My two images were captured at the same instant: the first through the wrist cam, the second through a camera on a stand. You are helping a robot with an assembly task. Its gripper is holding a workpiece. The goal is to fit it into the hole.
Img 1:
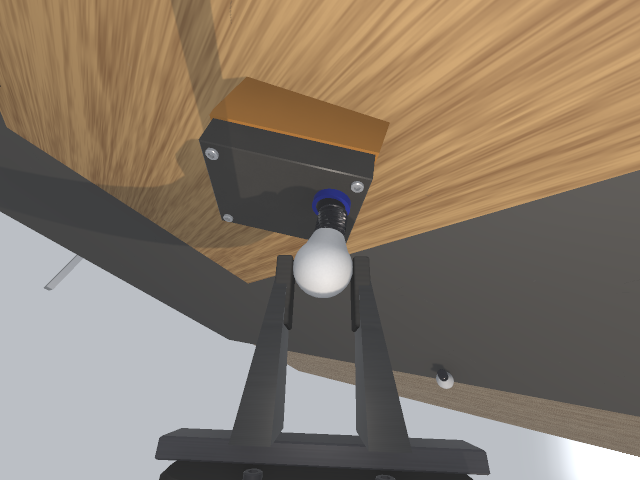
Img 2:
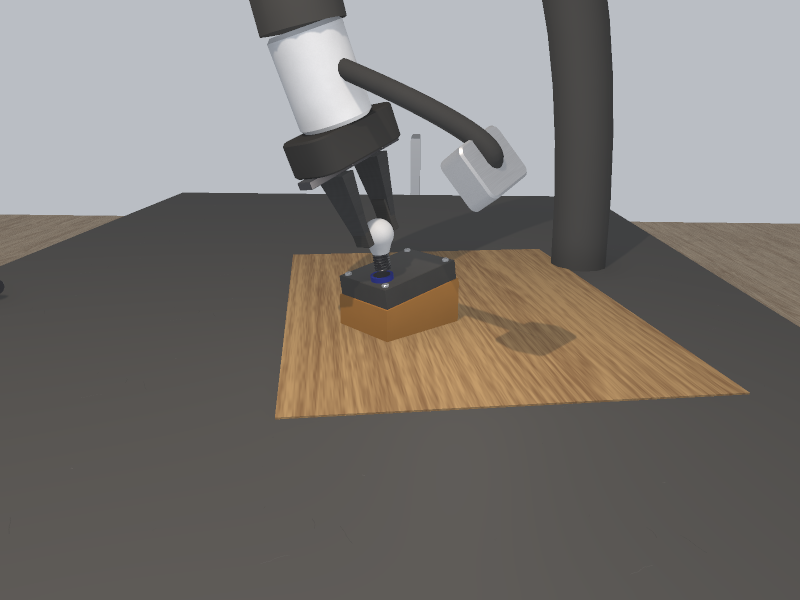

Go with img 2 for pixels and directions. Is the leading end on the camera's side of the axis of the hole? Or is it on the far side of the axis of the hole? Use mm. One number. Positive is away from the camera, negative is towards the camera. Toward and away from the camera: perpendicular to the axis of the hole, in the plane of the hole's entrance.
-4
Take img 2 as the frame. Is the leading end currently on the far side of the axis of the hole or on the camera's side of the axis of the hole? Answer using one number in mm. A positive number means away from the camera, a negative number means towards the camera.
-4
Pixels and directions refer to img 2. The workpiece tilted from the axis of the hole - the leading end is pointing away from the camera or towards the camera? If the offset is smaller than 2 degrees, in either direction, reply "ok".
ok
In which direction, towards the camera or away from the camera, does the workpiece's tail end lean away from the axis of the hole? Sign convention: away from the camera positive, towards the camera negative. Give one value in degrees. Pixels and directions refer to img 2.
0
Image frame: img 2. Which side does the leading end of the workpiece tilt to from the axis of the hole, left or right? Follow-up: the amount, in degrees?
0 degrees
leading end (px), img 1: (333, 213)
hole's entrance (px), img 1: (330, 208)
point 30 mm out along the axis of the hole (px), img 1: (320, 260)
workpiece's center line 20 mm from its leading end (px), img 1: (326, 248)
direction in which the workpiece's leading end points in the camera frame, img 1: [0.19, -0.83, 0.53]
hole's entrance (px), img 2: (381, 274)
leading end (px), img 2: (382, 268)
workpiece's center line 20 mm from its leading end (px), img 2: (379, 245)
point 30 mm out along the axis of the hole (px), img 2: (377, 239)
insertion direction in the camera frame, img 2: [0.11, 0.91, 0.39]
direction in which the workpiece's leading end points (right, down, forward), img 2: [0.11, 0.91, 0.39]
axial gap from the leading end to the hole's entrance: 6 mm
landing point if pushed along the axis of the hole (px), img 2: (383, 276)
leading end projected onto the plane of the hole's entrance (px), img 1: (335, 203)
